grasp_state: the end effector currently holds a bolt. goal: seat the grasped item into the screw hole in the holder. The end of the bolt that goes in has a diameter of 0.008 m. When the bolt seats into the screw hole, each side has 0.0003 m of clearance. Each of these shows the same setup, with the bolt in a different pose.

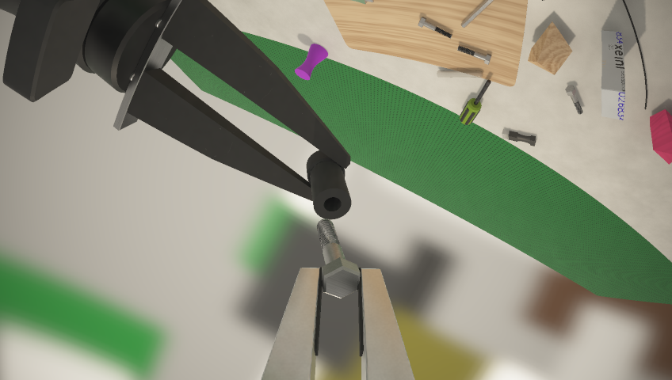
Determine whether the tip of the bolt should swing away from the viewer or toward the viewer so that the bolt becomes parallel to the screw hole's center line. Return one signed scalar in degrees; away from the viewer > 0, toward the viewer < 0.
-12
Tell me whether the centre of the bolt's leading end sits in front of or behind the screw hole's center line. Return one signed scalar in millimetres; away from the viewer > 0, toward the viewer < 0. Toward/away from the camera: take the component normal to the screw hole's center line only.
4
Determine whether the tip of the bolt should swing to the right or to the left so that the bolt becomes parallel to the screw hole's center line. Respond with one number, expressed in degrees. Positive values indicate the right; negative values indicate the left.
4
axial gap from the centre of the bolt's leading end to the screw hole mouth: 10 mm

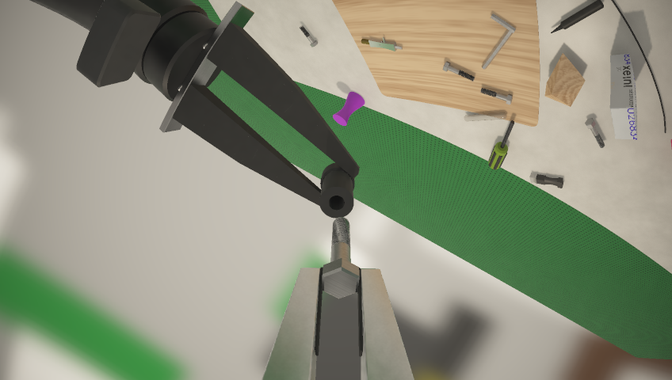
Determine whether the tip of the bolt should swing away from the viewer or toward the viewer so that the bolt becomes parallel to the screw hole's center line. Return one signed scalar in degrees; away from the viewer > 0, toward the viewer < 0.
0
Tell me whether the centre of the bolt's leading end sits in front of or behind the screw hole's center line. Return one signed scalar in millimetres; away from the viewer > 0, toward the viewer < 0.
0
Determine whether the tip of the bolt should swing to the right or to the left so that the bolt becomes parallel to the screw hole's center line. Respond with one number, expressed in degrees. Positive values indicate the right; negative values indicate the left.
0
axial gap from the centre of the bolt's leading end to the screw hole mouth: 23 mm

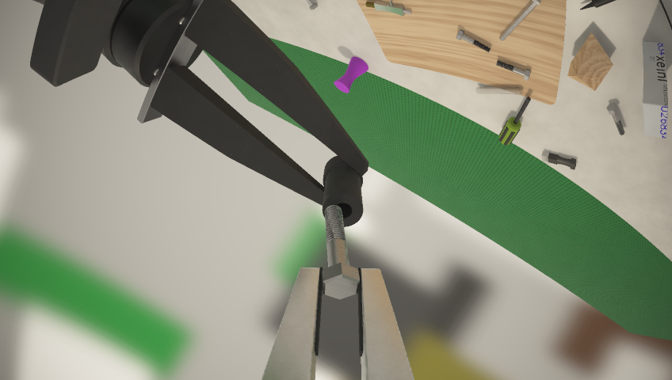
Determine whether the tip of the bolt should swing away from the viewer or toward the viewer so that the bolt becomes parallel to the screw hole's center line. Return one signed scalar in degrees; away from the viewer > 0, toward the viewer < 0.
4
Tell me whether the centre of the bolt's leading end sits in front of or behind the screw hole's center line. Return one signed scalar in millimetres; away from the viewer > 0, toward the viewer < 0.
0
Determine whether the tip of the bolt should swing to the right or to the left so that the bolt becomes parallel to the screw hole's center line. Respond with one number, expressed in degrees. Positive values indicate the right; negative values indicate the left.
5
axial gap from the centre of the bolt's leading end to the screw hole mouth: 1 mm

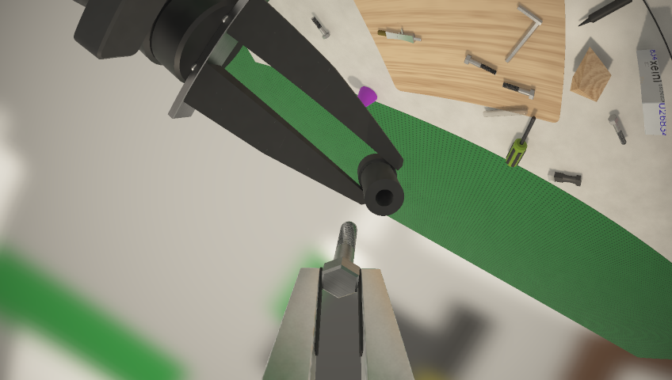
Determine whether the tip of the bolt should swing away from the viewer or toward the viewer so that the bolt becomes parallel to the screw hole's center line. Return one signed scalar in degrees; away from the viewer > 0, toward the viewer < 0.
-5
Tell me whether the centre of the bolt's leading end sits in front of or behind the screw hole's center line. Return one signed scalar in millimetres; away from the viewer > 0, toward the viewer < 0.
11
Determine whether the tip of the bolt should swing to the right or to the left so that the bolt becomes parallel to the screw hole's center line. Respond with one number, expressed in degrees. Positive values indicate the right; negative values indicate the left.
-4
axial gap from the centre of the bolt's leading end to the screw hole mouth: 3 mm

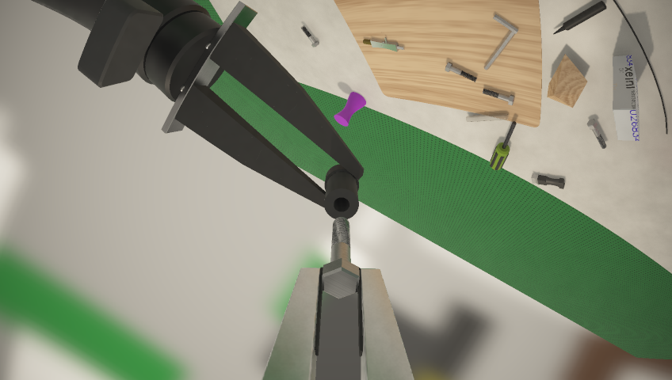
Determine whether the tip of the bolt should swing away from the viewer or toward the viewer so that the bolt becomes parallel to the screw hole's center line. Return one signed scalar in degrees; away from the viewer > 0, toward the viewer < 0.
0
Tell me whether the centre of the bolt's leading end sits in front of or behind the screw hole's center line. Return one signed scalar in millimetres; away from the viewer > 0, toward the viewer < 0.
0
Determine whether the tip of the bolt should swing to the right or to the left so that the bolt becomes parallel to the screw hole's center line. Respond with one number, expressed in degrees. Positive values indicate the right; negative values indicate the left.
0
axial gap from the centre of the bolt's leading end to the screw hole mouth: 22 mm

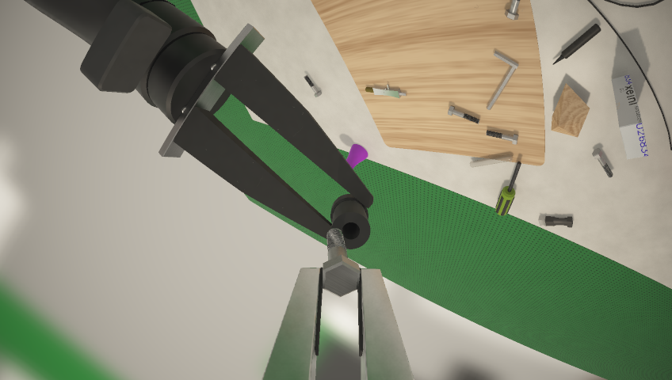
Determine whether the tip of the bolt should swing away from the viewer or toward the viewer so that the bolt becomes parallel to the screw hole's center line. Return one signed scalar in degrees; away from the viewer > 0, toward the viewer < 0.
3
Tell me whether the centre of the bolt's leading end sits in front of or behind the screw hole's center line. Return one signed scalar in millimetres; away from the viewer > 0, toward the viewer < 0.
2
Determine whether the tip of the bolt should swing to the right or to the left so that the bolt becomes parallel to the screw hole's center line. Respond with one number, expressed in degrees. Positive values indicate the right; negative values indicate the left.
4
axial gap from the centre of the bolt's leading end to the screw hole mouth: 0 mm

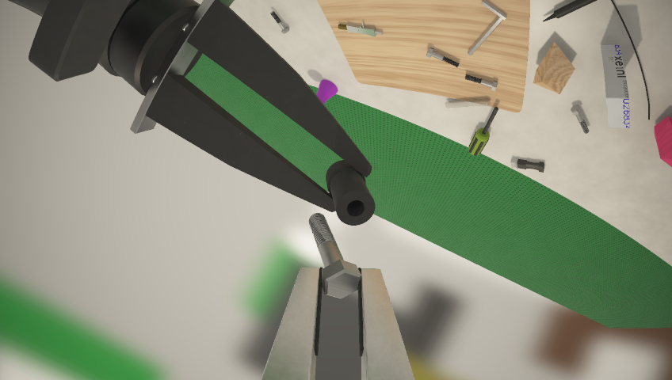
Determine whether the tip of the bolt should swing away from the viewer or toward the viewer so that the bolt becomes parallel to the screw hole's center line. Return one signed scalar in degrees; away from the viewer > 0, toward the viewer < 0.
4
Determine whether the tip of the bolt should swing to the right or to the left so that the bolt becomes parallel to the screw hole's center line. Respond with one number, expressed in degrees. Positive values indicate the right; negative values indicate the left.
7
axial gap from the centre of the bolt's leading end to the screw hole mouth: 3 mm

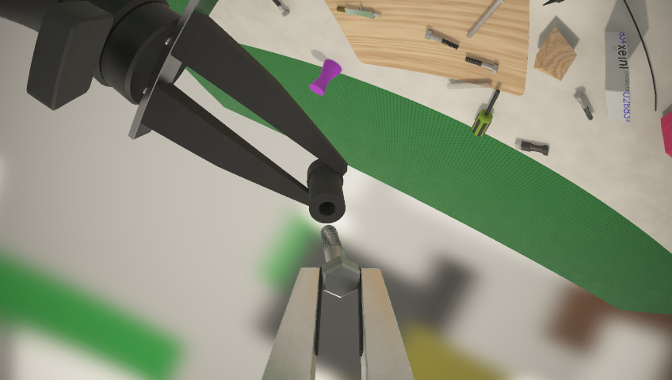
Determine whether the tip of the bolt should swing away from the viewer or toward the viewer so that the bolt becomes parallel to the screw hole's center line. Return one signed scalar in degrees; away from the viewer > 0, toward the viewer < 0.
-15
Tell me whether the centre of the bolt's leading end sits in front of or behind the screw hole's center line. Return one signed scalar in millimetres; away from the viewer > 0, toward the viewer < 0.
4
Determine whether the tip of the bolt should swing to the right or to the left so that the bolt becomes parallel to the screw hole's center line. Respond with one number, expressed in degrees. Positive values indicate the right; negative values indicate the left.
4
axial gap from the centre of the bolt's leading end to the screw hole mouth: 14 mm
